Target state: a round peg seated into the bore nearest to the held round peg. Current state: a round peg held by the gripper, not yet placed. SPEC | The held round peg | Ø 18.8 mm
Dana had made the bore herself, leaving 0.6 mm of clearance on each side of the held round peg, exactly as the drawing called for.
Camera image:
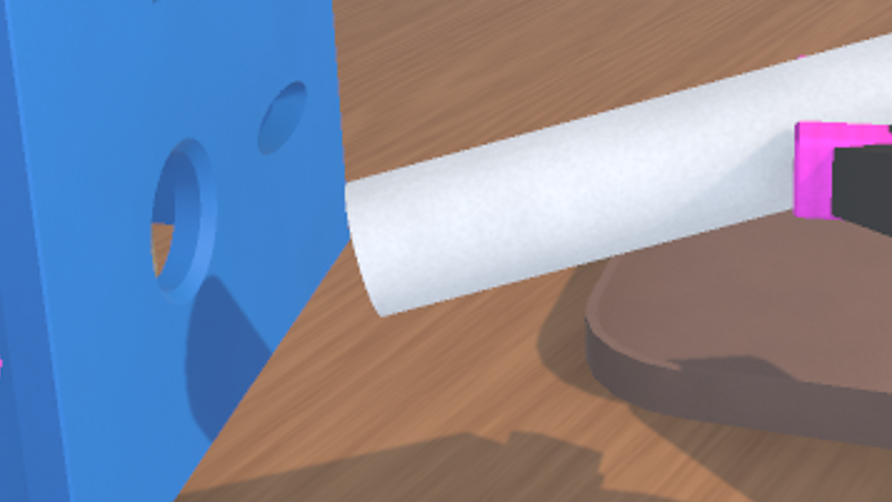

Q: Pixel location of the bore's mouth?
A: [185, 221]
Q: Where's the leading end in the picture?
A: [365, 249]
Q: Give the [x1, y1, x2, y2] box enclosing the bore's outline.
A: [156, 151, 212, 292]
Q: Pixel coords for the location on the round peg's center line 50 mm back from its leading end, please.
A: [721, 153]
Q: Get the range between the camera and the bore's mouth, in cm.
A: 22.0 cm
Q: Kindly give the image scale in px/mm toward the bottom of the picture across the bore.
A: 7.1
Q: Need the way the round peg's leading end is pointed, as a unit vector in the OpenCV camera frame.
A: [-0.96, 0.28, 0.11]
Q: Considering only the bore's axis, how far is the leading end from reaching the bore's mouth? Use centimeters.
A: 2.65 cm
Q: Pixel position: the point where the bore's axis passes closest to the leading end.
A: [364, 232]
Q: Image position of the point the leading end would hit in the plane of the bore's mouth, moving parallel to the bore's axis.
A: [186, 237]
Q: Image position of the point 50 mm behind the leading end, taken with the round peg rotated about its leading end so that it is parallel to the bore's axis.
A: [739, 272]
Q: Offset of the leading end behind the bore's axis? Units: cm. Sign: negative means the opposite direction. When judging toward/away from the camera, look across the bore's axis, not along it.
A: 0.09
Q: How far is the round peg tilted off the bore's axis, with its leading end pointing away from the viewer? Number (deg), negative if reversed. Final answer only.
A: -7
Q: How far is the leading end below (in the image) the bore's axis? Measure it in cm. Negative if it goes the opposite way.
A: 0.23
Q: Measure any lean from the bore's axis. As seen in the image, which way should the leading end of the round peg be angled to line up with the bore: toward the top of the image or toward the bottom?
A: top
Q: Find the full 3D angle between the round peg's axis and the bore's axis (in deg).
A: 19°
